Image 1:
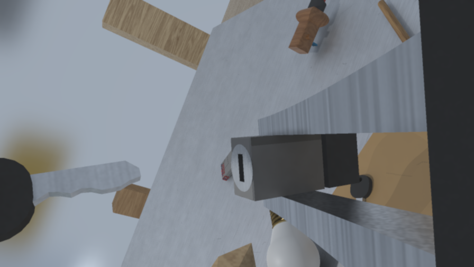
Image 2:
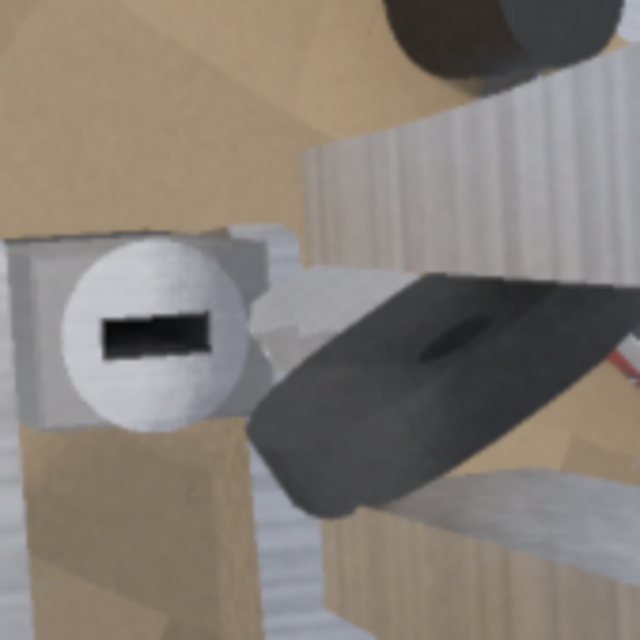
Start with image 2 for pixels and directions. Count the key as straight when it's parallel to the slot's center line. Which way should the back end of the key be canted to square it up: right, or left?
It should be canted right.
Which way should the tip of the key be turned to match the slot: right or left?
Left
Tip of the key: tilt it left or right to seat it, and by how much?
Left by 3°
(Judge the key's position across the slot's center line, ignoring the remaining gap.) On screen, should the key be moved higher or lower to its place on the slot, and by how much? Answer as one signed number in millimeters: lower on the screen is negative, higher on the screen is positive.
-3.3 mm
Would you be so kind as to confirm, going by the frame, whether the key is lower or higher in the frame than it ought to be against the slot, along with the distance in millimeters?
Higher, 3.3 mm
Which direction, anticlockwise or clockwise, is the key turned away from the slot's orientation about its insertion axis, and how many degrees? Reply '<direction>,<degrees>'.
anticlockwise,31
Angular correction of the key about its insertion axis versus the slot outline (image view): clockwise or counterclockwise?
clockwise
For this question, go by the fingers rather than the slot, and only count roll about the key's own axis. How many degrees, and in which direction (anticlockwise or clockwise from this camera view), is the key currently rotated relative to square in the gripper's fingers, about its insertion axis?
31°, anticlockwise
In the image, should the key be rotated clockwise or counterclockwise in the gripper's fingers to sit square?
clockwise
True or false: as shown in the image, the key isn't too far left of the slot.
True
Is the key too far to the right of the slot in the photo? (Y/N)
Y
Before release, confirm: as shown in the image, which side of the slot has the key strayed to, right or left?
Right
